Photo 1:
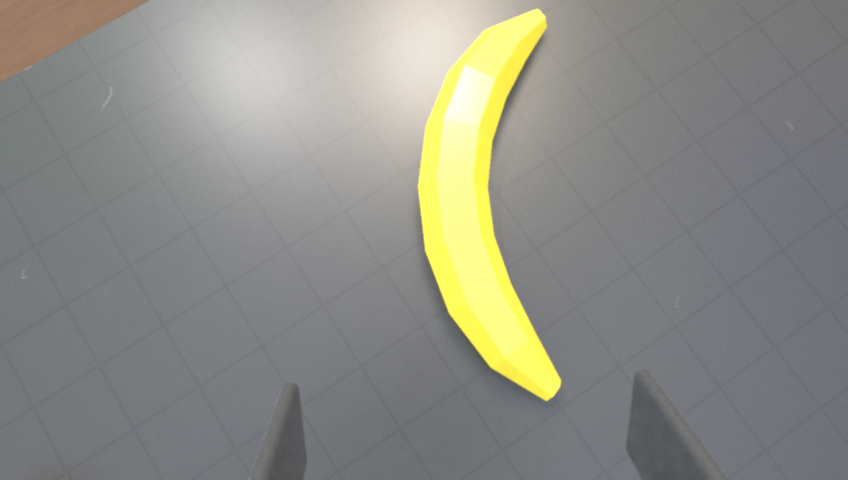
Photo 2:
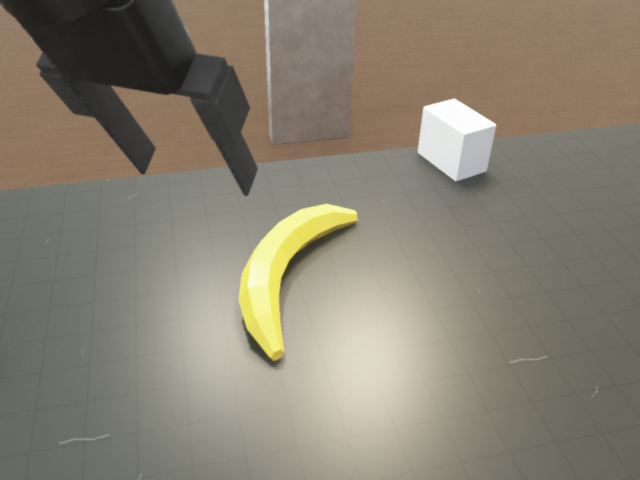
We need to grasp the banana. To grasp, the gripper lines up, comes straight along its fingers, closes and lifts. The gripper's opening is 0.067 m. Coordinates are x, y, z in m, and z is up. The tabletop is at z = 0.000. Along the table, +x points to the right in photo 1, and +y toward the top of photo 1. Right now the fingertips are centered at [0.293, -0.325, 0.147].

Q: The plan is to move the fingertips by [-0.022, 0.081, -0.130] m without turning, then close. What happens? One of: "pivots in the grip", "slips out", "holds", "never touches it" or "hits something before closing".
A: hits something before closing
